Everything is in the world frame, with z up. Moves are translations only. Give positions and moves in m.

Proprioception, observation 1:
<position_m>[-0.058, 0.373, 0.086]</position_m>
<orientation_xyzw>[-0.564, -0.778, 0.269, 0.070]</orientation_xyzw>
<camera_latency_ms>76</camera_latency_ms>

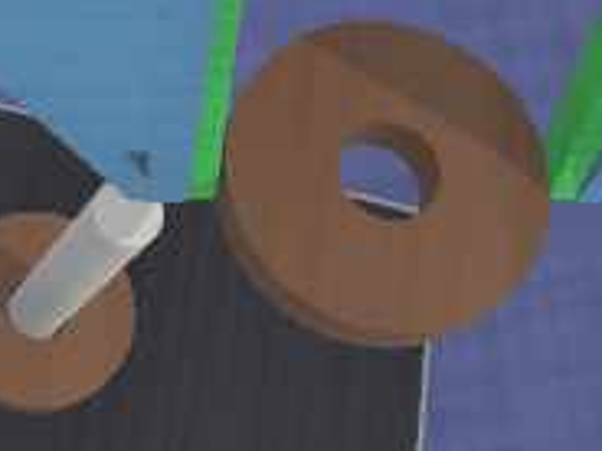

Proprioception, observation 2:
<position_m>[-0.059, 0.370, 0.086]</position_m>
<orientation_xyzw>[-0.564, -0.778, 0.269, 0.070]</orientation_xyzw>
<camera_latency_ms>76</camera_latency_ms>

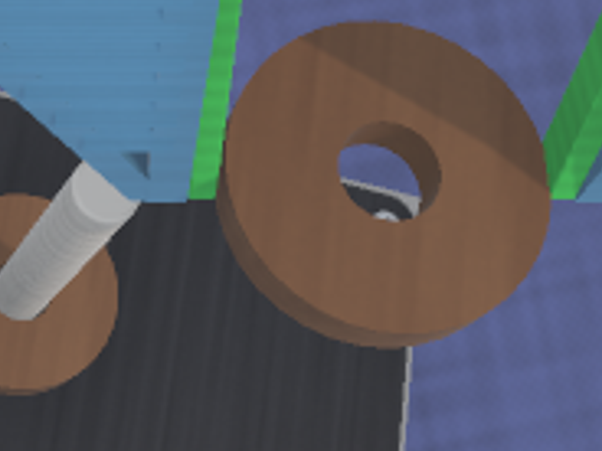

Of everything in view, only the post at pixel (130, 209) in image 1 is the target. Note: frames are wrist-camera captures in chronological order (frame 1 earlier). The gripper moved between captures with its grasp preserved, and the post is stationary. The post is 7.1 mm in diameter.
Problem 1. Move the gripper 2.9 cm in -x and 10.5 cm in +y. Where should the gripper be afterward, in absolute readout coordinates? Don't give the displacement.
[-0.088, 0.475, 0.086]
